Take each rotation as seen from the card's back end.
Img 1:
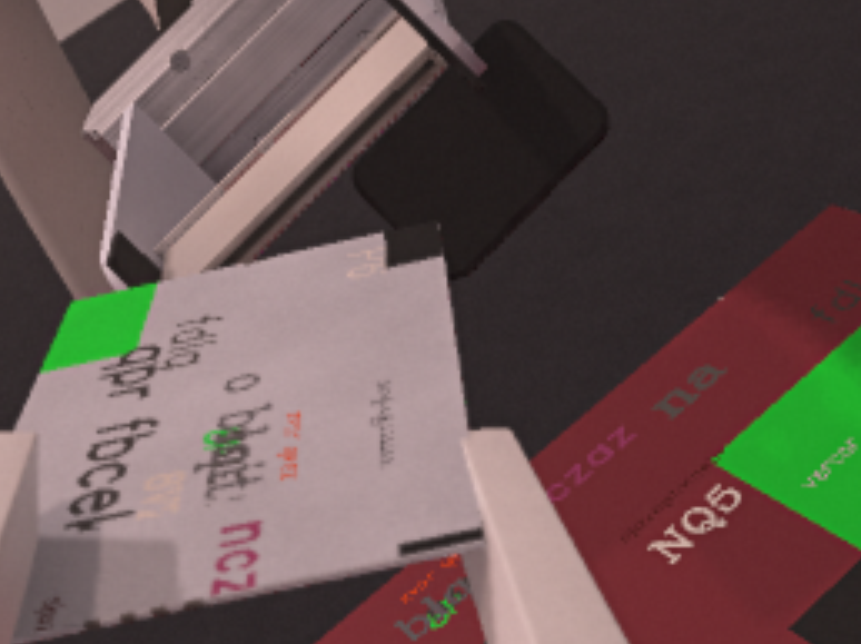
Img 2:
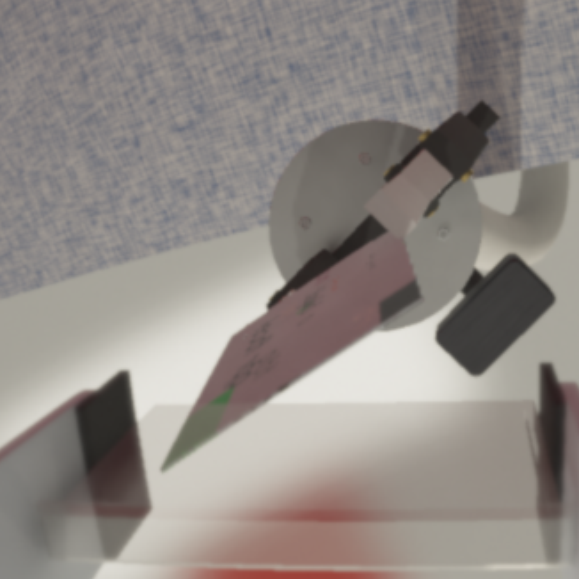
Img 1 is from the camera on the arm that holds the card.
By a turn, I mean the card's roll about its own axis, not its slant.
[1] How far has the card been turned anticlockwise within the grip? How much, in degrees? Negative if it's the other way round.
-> 14
